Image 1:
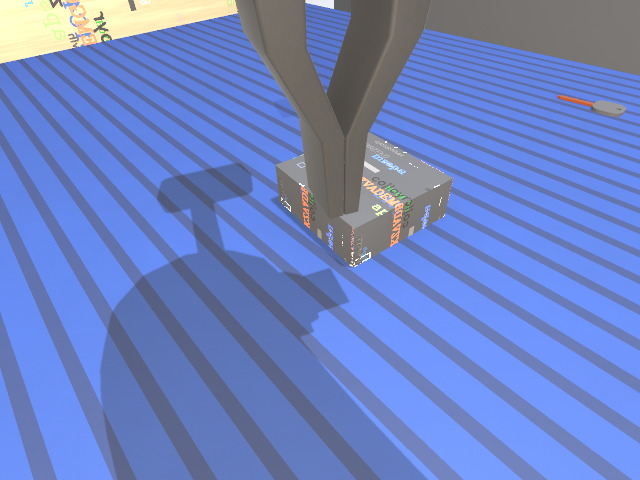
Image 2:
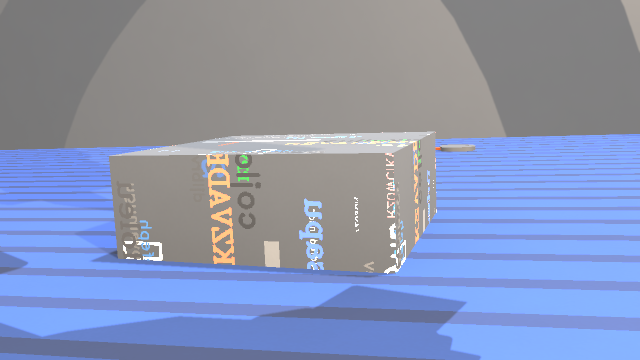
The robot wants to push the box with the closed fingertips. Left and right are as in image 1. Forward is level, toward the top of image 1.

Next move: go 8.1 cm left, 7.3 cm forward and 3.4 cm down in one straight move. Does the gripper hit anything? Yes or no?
No
